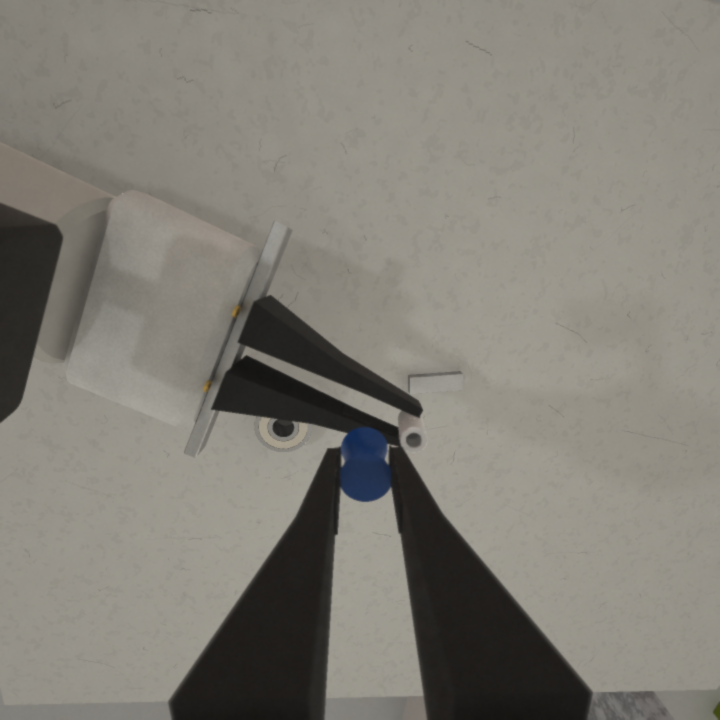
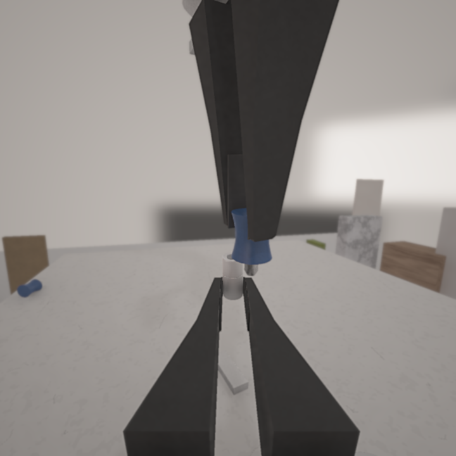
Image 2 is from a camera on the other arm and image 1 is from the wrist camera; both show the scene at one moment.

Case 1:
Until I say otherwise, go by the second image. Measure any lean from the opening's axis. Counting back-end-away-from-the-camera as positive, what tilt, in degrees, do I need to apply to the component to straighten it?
-5 degrees
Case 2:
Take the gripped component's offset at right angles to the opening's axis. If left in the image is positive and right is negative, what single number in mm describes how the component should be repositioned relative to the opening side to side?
+9 mm
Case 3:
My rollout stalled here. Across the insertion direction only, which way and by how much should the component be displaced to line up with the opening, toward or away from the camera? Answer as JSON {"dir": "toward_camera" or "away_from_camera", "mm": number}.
{"dir": "away_from_camera", "mm": 18}
